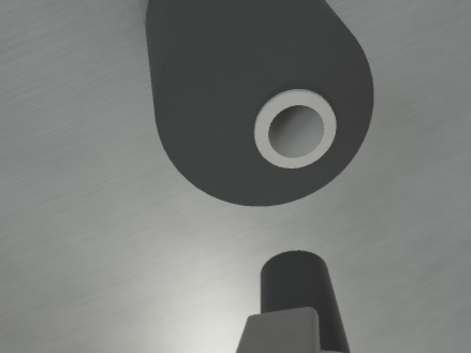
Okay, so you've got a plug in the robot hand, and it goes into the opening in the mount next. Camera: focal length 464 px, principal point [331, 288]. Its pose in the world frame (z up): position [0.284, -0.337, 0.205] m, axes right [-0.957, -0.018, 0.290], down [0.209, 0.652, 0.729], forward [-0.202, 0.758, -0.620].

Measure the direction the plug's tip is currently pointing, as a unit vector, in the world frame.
[-0.14, 0.00, -0.99]

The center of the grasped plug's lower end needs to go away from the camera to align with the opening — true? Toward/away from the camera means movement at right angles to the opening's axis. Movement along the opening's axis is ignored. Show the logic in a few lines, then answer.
Tip at [294, 274], opening at [296, 132]
Gap along the axis ≈ 66.0 mm
Pushed straight in, it lands at [245, 131]
Its miss has a component of 20.2 px towards the camera
Scale that way ≈ 2.7 px/mm
Offset = 20.2 / 2.7 = 7.5 mm
Final answer: yes

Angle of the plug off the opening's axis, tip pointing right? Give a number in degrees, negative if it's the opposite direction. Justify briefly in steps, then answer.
Tip at [294, 274]
10 mm back along its center line: [298, 307]
If it were straight, that would be at [304, 305]
The difference has a component of 6.2 px left
At about 4.42 px/mm, that's 6.2 / 4.42 = 1.4 mm
Its rear end leans asin(1.4 / 10) = 8° that way, so its tip points right
Final answer: 8

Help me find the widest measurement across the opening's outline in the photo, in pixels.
58 px

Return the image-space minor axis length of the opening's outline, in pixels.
51 px

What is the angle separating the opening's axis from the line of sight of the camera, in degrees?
33 degrees

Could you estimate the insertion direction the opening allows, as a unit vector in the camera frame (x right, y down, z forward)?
[-0.29, -0.73, 0.62]

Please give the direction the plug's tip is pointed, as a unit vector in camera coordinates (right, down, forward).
[-0.15, -0.75, 0.64]

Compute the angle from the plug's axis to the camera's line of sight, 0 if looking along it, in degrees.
48 degrees
